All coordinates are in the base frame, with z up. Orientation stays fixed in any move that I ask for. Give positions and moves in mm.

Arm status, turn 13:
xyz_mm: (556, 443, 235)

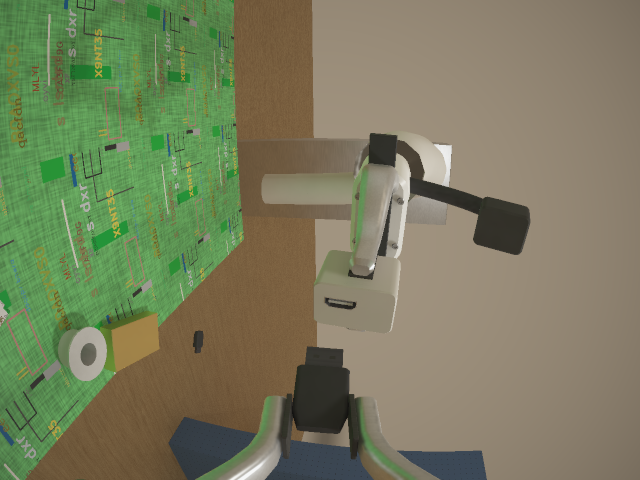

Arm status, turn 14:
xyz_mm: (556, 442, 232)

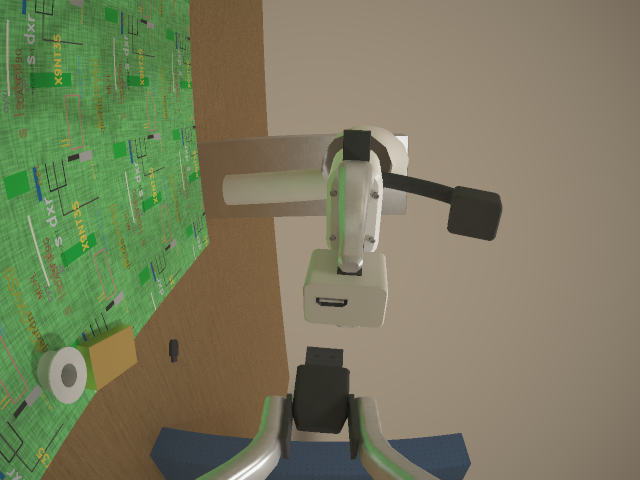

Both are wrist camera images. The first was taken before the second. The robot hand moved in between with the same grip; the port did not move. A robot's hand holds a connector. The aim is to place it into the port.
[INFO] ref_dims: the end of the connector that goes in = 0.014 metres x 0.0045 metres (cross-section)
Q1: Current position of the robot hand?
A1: (556, 442, 232)
